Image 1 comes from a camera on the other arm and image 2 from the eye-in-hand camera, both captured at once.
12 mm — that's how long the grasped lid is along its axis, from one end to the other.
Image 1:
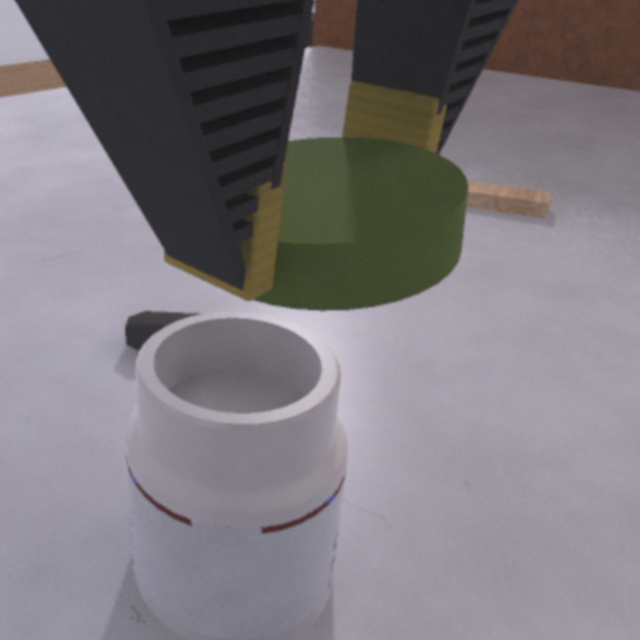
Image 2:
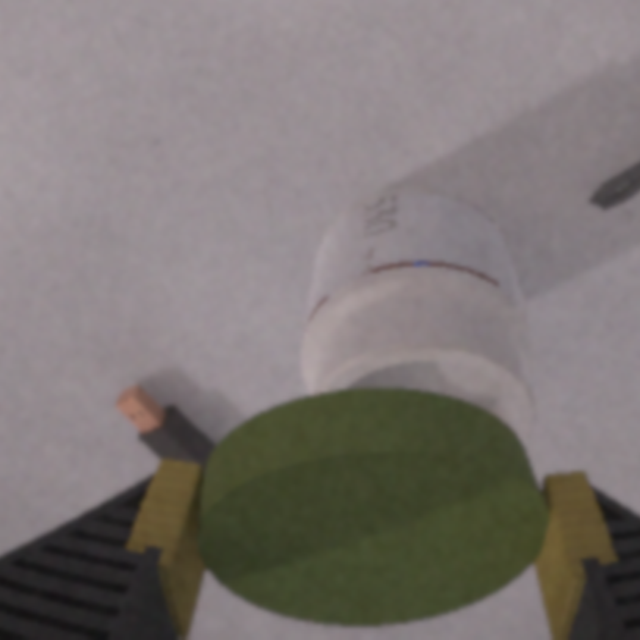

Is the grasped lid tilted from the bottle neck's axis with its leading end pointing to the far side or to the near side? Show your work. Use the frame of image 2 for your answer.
If it were straight, the grasped lid would be seen about 50° from end-on
It's seen about 52° from end-on
Its rear end leans 52 - 50 = 2° to the far side, so its leading end points to the near side
Answer: near side

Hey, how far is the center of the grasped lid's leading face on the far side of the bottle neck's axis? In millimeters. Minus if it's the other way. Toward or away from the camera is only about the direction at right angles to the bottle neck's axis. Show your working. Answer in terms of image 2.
Image 2: leading end at (368, 491), bottle neck at (423, 427)
Image 1: leading end at (323, 242), bottle neck at (236, 360)
Let g be the gap along the axis, d the offset away from image 2's camera, and s the offset to the right in image 2
s ≈ -9.0 mm
In image 2 it looks 10.1 mm out along the axis: 0.71 g + 0.71 d + 0.03 s = 10.1
In image 1 it looks 15.7 mm across the axis (right is positive): -0.82 d - 0.58 s = 15.7
Solving: g = 27.4 mm, d = -12.8 mm
Answer: -12.8

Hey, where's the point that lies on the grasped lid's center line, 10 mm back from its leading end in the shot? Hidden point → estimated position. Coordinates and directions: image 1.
(323, 193)

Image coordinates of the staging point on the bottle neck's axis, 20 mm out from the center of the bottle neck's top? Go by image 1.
(238, 275)

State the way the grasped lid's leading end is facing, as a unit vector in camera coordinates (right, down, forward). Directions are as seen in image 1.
[0.12, 0.87, 0.48]

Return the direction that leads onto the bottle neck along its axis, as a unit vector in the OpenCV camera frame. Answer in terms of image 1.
[0.03, 0.90, 0.44]

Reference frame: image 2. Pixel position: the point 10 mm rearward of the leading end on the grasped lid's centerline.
(374, 542)

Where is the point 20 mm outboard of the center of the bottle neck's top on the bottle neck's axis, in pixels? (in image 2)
(428, 504)

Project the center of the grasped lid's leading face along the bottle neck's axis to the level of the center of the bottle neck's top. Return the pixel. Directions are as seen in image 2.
(371, 380)

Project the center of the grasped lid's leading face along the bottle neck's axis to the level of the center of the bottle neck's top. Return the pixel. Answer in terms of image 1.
(313, 363)
